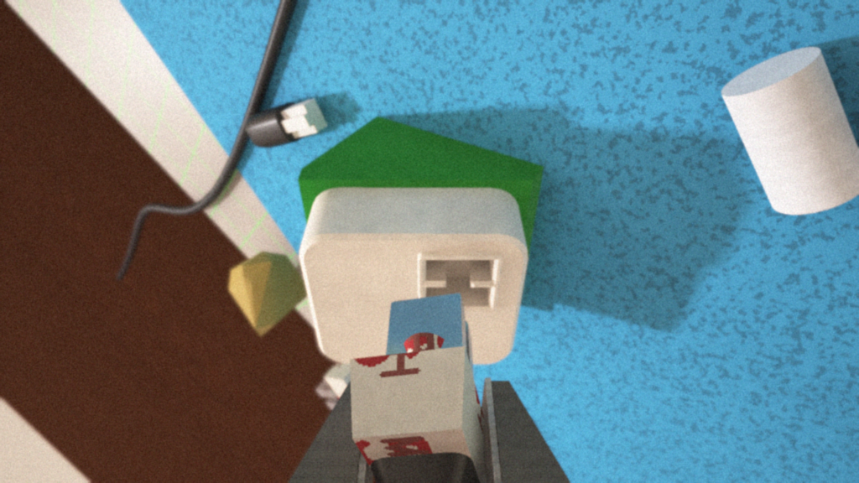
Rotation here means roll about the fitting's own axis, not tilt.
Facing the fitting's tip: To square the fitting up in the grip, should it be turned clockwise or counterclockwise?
Counterclockwise
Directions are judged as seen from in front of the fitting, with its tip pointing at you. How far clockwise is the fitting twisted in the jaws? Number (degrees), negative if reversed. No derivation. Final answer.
12
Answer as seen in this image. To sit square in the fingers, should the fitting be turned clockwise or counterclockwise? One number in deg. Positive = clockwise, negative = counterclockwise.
12
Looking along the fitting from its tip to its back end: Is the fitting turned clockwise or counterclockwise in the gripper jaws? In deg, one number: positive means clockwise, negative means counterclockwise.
12
